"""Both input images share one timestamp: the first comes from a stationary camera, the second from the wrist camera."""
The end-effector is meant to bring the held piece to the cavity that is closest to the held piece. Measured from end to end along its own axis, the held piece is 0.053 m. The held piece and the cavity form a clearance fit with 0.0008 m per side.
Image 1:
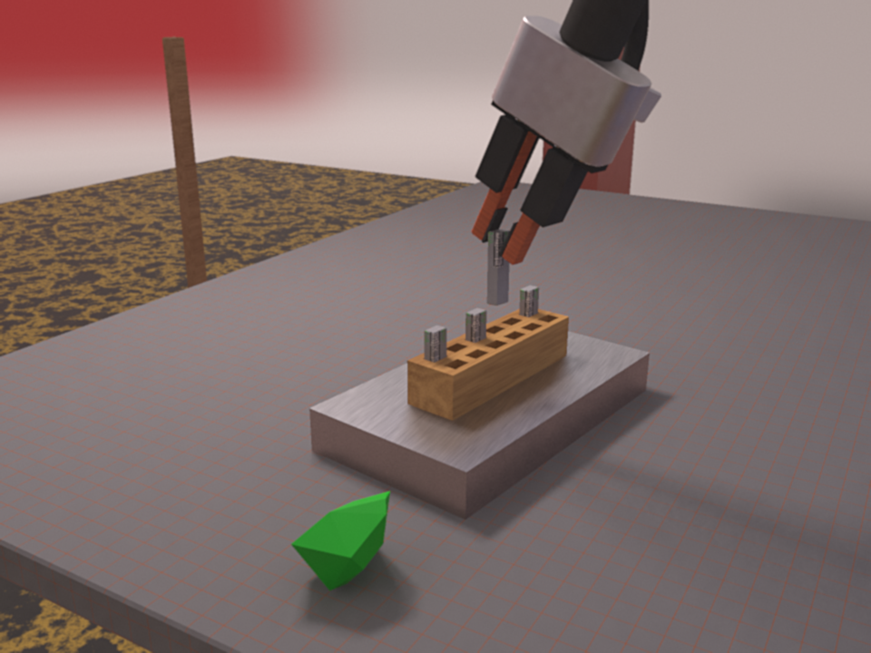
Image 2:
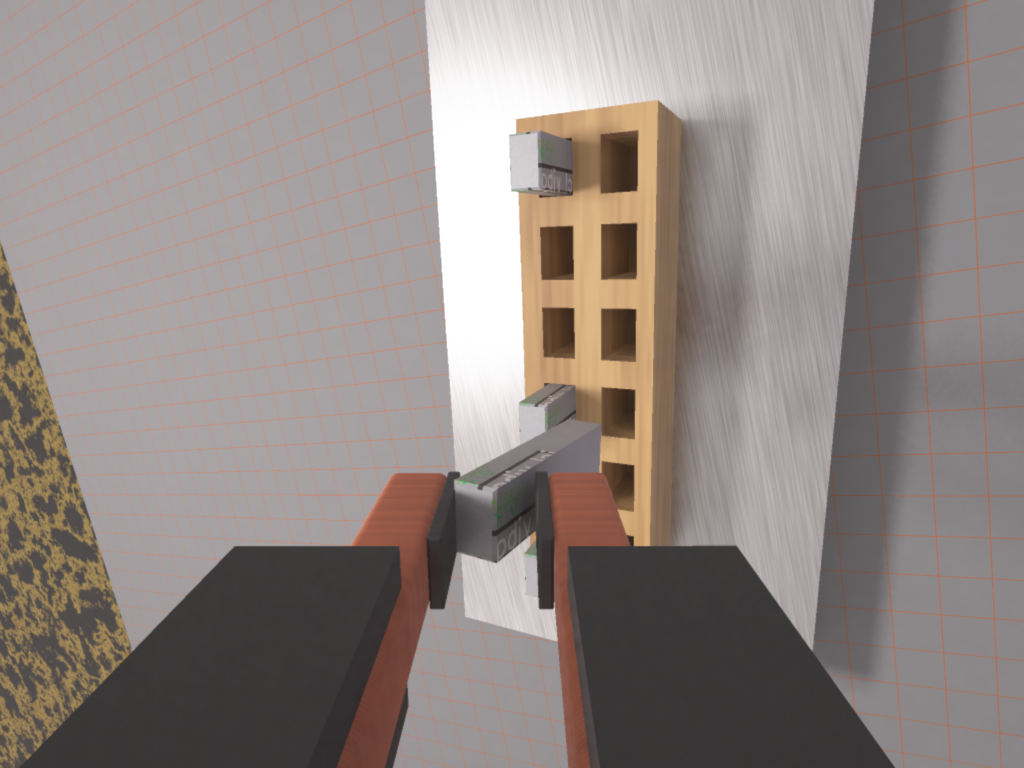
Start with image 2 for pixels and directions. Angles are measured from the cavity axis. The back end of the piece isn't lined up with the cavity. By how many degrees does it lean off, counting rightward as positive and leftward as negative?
-3.4°
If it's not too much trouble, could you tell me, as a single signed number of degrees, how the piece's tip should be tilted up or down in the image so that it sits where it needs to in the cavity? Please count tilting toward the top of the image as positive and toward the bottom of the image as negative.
+3.8°
